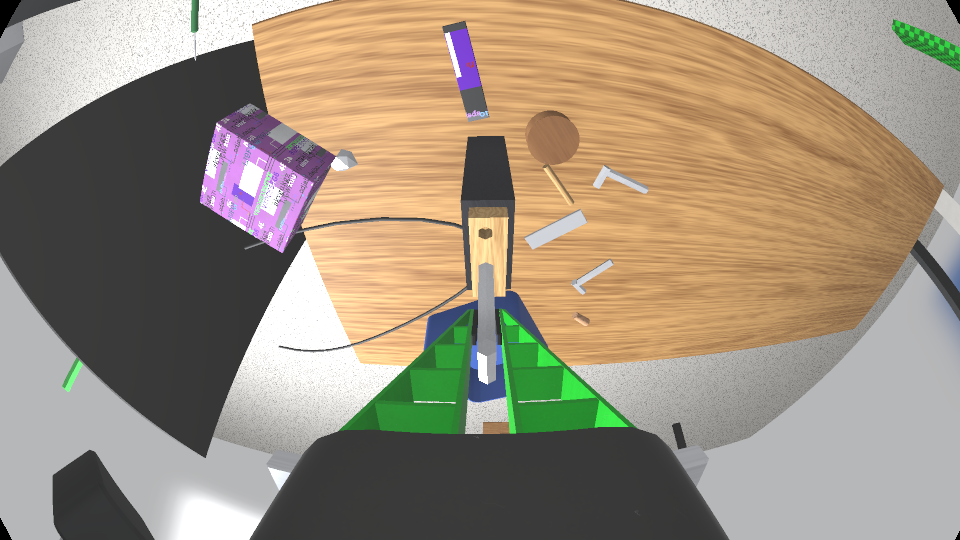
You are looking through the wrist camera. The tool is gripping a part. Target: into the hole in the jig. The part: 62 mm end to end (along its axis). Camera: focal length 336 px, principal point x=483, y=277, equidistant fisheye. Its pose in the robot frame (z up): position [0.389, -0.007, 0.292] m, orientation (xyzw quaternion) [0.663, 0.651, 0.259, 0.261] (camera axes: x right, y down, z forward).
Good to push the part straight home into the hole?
Yes. It's lined up and straight, so guide it straight in.
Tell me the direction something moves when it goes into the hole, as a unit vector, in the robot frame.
[0.00, 0.00, -1.00]
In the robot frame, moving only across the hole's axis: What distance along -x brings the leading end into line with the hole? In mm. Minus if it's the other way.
0
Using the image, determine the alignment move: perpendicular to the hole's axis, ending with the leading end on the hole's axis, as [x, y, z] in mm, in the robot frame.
[-0.1, 0.0, 0.0]
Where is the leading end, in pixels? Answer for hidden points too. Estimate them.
x=485, y=267
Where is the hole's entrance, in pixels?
x=485, y=233
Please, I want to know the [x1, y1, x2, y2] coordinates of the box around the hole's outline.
[478, 226, 492, 239]
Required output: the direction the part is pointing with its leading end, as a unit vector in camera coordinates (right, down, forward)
[0.00, -0.68, 0.73]
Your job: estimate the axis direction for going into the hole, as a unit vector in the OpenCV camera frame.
[0.00, -0.68, 0.73]
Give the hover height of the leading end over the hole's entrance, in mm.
33
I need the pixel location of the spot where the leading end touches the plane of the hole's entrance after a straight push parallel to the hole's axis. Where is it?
x=485, y=233
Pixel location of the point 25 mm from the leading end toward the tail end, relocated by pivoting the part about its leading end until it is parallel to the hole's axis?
x=486, y=300
